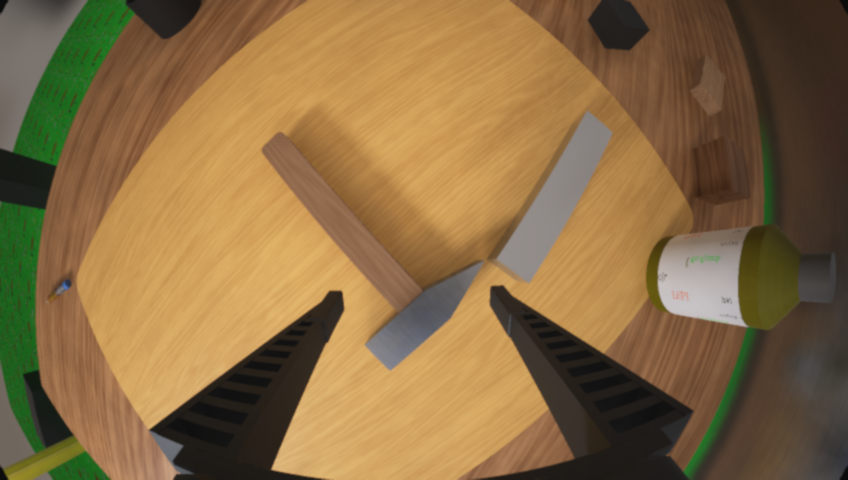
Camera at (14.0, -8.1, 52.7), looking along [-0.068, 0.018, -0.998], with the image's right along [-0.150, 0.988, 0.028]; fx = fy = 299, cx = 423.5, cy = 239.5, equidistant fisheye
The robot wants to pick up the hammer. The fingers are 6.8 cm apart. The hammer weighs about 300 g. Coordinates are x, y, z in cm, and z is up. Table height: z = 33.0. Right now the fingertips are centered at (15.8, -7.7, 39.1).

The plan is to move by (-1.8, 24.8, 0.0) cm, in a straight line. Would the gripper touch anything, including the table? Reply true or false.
true
